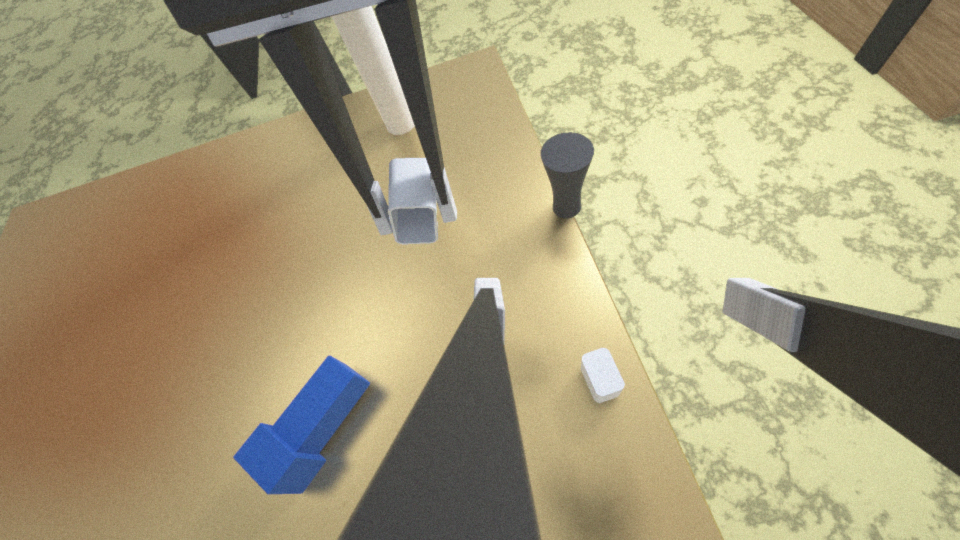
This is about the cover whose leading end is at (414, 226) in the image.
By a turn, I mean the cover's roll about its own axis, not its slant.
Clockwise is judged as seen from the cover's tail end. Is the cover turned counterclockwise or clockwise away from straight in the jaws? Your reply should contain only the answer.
counterclockwise

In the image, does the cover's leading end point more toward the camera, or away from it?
toward
